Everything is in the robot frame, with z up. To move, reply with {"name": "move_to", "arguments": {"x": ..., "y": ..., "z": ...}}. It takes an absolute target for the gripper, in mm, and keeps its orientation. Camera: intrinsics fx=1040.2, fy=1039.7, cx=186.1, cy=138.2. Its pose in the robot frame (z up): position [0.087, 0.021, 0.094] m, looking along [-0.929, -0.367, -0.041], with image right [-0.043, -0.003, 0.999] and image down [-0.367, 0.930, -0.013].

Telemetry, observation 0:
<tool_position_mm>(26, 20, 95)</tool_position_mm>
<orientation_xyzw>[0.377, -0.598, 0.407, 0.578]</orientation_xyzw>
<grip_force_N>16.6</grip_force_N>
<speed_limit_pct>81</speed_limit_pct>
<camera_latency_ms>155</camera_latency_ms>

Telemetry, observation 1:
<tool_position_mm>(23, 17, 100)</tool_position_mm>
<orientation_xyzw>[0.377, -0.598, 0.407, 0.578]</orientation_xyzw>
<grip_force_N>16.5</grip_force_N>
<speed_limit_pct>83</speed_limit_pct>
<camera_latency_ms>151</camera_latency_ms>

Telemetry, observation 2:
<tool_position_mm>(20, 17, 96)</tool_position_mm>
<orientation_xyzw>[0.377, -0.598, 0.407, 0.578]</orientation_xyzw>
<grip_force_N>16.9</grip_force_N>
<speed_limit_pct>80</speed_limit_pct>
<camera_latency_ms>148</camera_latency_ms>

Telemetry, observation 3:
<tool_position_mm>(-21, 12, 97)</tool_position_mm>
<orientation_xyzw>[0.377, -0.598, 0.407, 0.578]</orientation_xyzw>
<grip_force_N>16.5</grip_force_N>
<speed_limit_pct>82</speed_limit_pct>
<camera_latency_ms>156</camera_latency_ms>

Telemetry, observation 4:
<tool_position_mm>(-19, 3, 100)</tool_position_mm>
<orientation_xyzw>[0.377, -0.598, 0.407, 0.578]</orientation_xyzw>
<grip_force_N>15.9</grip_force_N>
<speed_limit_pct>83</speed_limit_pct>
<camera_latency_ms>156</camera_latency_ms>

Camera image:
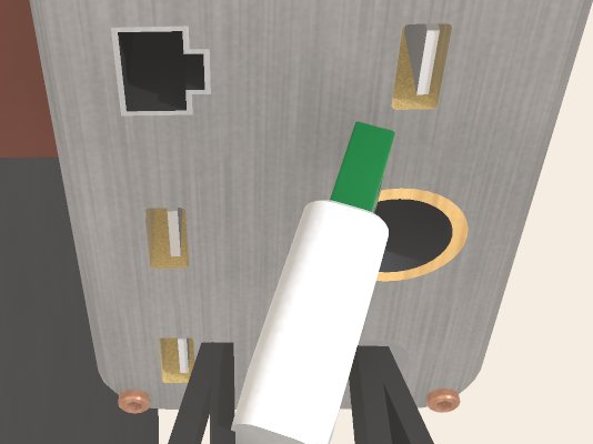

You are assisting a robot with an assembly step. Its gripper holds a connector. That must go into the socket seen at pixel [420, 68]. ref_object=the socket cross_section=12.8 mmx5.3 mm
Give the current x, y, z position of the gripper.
(-19, 3, 100)
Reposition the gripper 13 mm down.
{"name": "move_to", "arguments": {"x": -19, "y": 3, "z": 87}}
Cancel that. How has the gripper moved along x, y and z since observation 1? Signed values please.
(-42, -14, 0)
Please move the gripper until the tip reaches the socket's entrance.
{"name": "move_to", "arguments": {"x": -12, "y": -5, "z": 105}}
